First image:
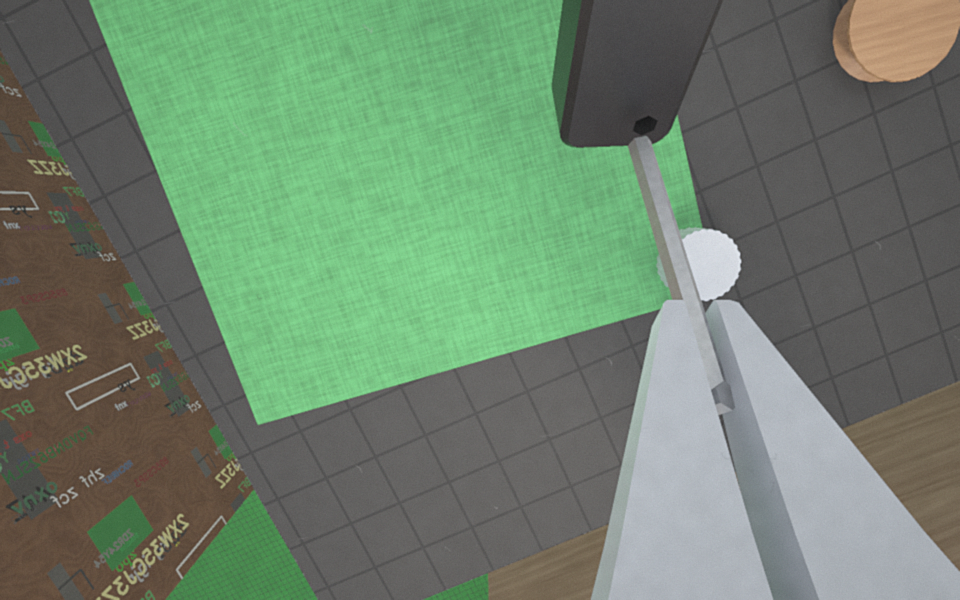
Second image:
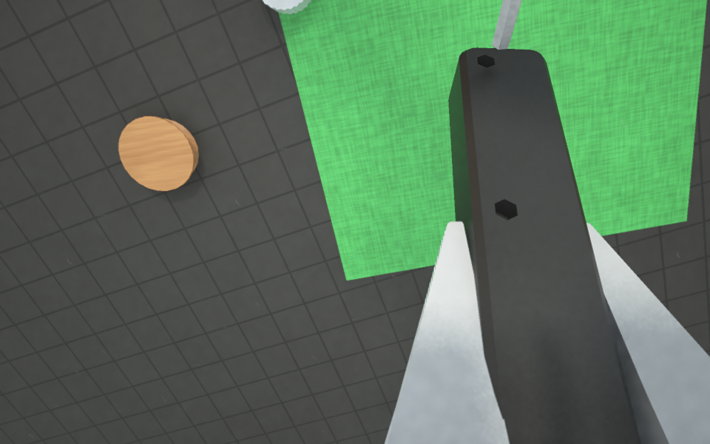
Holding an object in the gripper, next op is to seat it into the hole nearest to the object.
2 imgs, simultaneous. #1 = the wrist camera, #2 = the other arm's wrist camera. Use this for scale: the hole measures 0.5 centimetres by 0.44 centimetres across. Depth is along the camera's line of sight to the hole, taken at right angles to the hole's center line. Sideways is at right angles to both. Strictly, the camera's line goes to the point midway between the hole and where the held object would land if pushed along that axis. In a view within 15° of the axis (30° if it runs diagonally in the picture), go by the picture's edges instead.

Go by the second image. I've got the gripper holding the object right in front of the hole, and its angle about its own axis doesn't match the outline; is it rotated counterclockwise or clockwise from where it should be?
It's rotated 22° clockwise from where it should be.

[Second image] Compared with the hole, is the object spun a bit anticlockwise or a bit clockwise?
clockwise

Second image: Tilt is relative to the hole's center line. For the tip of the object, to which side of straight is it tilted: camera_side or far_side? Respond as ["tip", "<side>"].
["tip", "camera_side"]

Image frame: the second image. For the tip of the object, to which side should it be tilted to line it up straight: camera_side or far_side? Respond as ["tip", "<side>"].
["tip", "far_side"]

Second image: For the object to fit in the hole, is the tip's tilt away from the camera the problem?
No

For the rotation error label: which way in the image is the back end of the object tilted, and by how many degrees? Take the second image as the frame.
Left, 4°

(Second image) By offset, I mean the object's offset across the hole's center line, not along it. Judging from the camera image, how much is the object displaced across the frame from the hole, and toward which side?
2.2 mm toward the right

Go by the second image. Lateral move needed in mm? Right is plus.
-2.2 mm

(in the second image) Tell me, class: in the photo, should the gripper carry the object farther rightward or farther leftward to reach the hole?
It should carry it farther leftward.
